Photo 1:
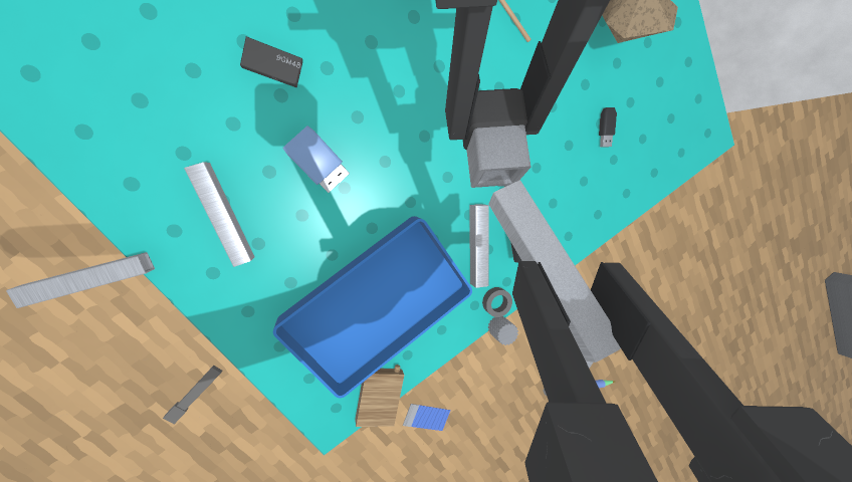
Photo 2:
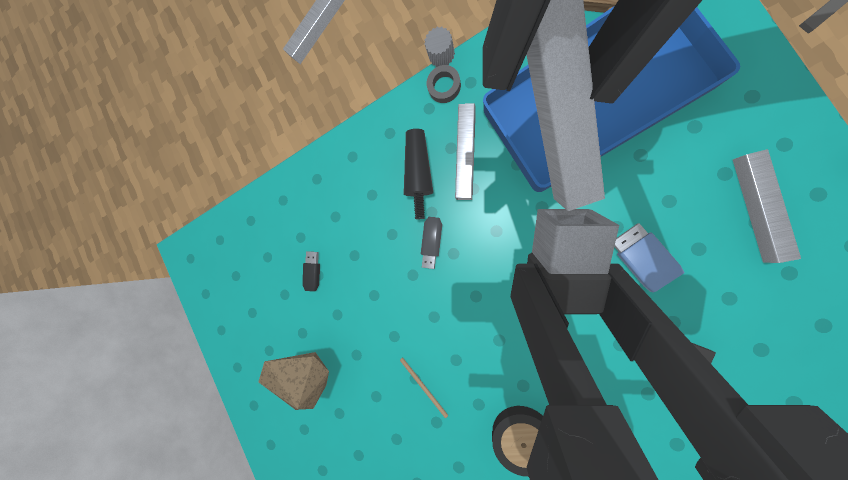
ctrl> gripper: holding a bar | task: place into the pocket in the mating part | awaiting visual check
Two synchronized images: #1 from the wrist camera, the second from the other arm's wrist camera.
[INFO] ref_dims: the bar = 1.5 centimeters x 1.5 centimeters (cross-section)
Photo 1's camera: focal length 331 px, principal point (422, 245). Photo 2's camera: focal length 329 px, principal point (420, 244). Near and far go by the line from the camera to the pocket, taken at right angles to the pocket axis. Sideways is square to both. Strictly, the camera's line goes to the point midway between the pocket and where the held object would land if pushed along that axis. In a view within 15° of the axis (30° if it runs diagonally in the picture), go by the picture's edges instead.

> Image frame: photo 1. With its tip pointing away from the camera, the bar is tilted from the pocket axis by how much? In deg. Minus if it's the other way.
1

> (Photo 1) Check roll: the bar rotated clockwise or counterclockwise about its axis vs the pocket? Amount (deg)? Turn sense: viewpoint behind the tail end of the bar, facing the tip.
counterclockwise, 1°

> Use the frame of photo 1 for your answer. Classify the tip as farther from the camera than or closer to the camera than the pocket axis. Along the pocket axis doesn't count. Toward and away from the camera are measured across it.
closer

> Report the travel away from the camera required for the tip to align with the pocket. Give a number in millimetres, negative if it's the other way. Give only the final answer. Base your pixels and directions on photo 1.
1

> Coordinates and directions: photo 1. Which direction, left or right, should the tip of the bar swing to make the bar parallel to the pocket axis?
right

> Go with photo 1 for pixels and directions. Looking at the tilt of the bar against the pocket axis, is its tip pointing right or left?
left

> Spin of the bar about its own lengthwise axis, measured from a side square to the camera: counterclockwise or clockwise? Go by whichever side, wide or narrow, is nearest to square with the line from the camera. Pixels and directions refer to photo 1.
clockwise

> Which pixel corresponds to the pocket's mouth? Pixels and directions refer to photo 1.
(499, 177)

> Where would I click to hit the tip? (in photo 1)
(504, 192)

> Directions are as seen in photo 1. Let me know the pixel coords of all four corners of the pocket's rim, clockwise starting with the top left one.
(486, 172), (520, 170), (510, 182), (479, 184)

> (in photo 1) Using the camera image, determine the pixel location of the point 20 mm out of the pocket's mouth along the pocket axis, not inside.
(504, 215)

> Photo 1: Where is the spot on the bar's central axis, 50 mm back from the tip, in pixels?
(558, 281)

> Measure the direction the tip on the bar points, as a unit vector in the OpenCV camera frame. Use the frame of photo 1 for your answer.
[-0.44, -0.86, 0.26]

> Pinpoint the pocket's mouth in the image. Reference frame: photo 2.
(575, 216)

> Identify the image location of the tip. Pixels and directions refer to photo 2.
(578, 198)

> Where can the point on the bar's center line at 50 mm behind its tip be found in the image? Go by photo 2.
(558, 70)

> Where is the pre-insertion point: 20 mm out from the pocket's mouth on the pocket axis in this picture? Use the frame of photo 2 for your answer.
(583, 169)

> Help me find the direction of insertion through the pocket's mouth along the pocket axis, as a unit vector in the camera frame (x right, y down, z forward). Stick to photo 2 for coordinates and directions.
[0.00, 0.93, 0.37]

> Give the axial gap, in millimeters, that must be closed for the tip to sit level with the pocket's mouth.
8 mm

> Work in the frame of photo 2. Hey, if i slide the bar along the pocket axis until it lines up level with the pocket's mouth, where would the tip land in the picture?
(574, 217)

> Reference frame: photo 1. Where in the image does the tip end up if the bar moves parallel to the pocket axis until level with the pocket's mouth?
(501, 176)
